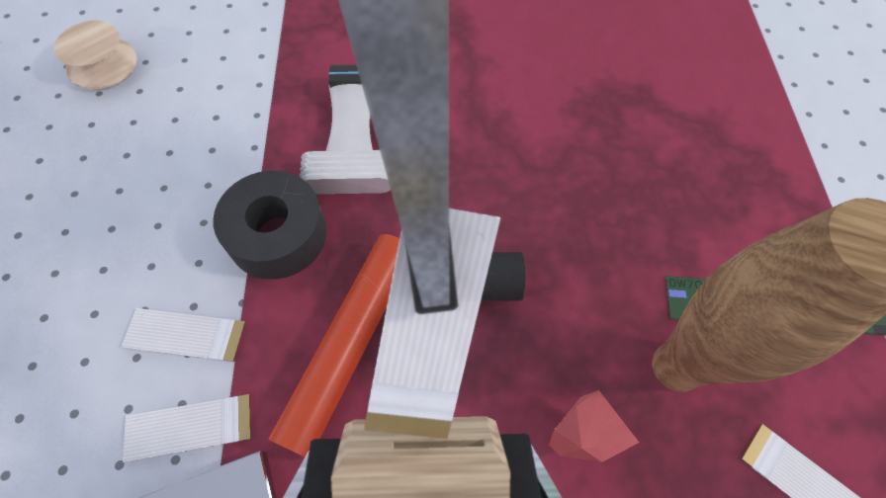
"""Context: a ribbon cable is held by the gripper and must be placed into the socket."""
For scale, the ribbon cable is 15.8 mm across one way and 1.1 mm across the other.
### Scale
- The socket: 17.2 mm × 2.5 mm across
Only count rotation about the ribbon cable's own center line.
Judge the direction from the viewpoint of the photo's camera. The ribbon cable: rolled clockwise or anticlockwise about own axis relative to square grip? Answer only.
Anticlockwise
